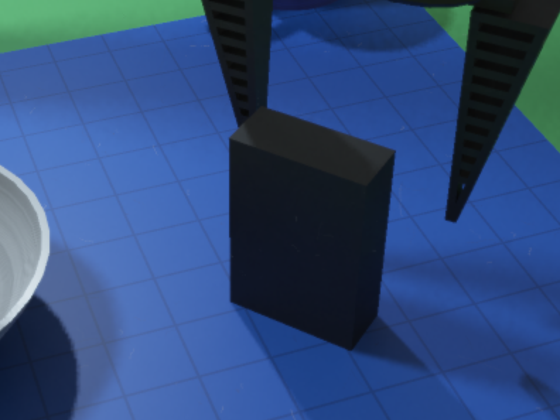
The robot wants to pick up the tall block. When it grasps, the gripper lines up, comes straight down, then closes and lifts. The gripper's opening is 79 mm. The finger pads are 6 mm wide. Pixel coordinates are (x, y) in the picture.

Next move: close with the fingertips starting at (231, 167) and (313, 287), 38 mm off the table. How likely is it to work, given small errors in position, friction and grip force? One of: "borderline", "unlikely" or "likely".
borderline
